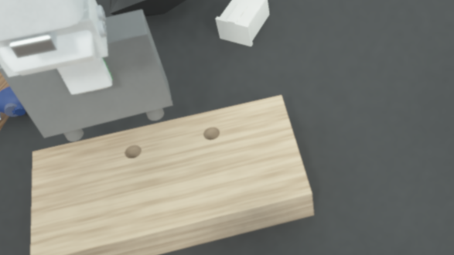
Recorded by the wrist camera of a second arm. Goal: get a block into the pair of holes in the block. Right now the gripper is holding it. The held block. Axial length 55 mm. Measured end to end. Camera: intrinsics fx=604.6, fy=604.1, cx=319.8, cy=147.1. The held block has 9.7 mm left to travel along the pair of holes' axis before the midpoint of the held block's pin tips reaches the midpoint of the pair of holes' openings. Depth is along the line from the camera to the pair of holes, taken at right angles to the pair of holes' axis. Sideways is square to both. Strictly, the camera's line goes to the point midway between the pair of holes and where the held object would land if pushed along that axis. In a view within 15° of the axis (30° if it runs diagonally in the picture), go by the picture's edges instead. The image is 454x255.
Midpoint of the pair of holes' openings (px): [172, 142]

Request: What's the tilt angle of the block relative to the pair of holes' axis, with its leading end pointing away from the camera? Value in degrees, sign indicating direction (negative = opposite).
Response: 0

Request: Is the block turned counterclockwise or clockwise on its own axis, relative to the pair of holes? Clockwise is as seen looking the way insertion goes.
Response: Counterclockwise

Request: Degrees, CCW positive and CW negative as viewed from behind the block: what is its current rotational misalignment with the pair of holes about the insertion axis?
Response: 2°
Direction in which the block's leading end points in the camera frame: [0.04, 0.60, 0.80]
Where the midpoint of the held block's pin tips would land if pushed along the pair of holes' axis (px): [122, 137]

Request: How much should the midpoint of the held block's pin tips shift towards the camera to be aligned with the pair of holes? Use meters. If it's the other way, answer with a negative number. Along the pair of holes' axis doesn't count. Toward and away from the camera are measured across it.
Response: 0.0146
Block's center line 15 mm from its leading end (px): [105, 104]
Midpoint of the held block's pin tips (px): [116, 125]
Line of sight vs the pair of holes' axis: 40°
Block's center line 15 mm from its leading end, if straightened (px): [105, 104]

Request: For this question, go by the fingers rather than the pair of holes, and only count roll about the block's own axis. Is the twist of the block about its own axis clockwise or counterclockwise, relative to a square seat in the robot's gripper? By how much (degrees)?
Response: 2° counterclockwise

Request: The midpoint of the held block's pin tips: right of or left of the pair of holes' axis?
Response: Left
